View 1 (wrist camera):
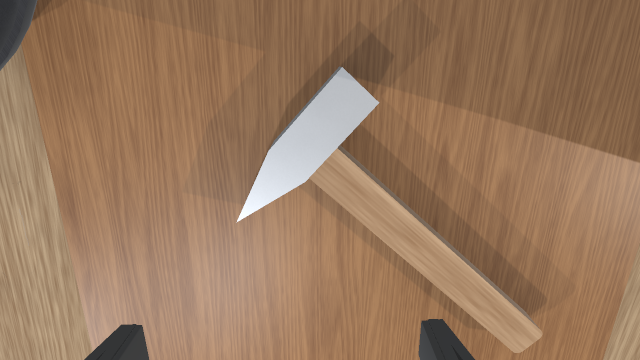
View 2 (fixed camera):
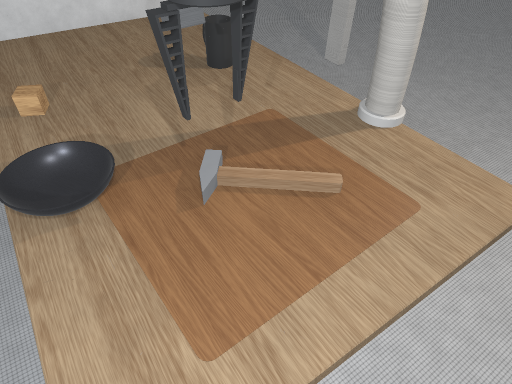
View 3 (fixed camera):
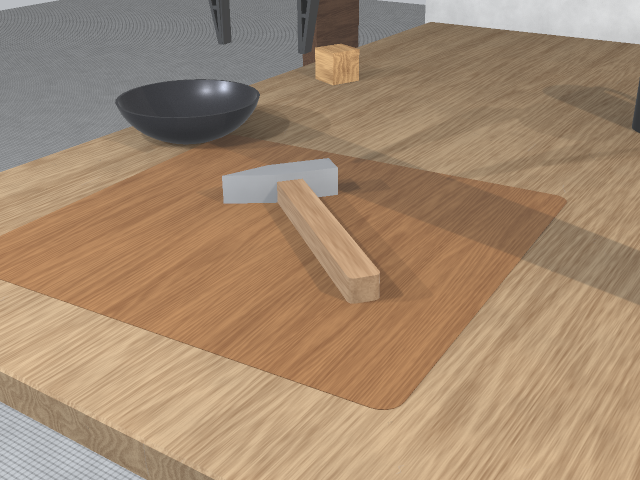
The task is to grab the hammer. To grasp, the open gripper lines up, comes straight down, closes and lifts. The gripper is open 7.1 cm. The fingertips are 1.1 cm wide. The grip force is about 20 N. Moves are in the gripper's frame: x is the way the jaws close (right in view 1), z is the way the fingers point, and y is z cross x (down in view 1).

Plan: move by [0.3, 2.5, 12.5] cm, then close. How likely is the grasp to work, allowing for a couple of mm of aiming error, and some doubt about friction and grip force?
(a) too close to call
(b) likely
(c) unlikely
c
